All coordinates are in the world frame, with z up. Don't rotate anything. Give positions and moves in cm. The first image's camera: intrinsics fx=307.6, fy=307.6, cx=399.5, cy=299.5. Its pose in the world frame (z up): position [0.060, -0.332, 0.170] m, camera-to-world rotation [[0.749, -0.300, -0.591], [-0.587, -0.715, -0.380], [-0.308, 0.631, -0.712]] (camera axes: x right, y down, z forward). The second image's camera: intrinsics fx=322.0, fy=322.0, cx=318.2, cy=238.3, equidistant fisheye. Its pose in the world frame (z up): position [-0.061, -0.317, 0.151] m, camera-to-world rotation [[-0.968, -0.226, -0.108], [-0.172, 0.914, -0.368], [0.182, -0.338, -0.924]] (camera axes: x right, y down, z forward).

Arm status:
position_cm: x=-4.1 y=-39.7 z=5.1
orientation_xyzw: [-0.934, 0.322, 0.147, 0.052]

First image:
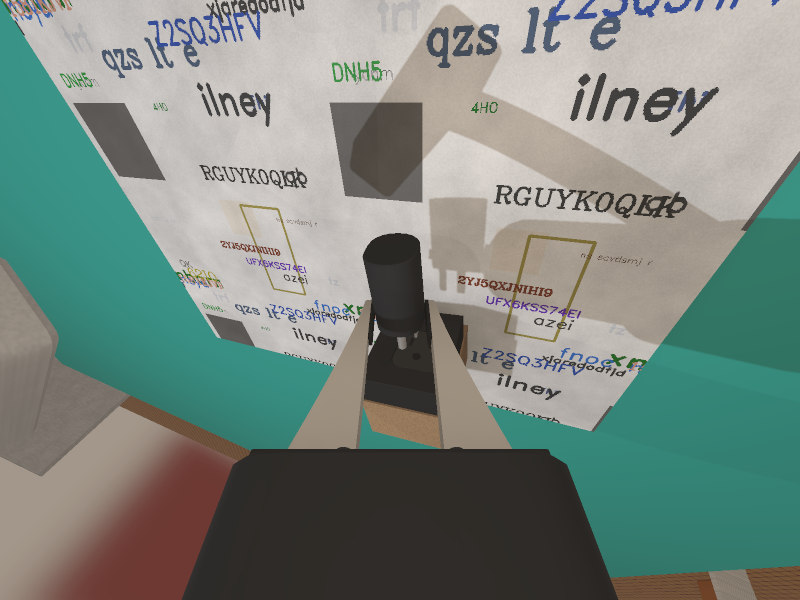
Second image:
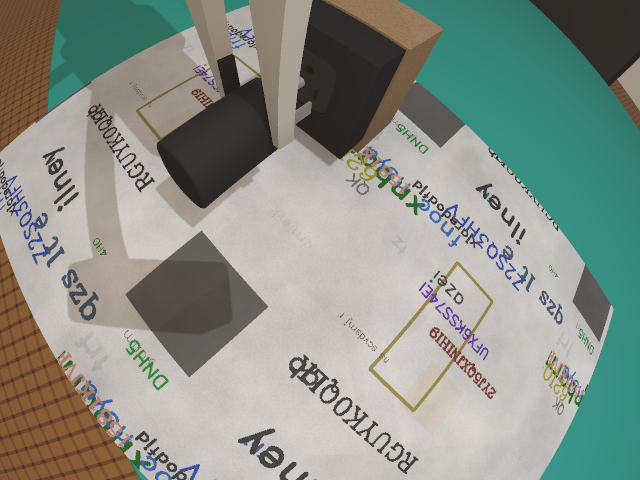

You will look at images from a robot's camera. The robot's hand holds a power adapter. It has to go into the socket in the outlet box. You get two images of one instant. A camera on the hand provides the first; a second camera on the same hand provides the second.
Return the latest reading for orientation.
[-0.934, 0.322, 0.147, 0.052]
